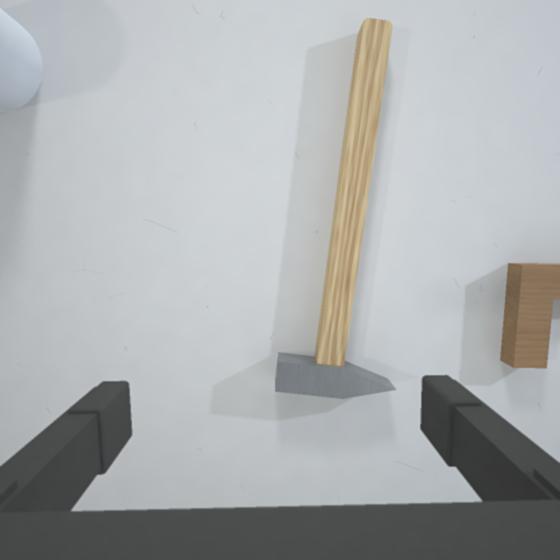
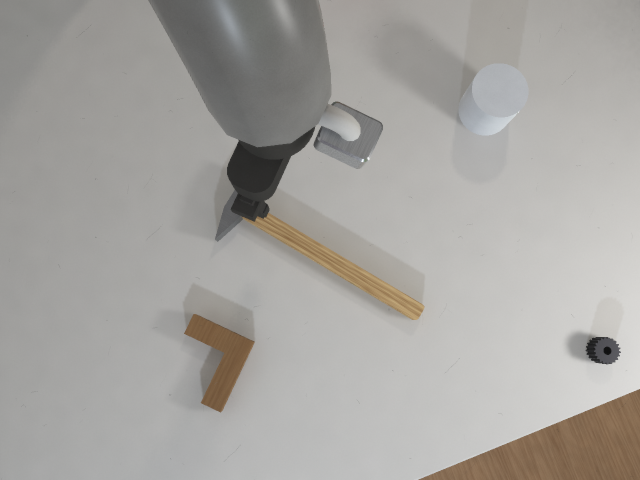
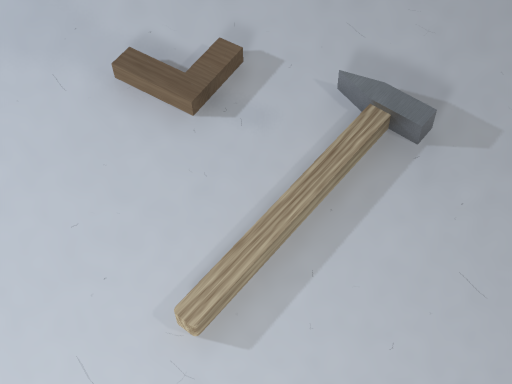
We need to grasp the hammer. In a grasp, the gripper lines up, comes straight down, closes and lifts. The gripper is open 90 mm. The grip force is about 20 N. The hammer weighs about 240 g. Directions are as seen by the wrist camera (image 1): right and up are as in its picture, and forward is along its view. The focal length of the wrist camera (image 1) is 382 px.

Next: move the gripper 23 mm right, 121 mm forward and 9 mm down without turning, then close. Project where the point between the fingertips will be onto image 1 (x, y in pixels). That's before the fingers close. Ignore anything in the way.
(315, 357)

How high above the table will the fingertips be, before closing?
29 mm

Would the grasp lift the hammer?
No.

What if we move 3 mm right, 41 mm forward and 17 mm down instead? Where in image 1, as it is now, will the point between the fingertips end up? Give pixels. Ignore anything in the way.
(285, 415)

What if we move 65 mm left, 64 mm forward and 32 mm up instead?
(142, 294)

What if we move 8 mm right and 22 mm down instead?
(301, 477)
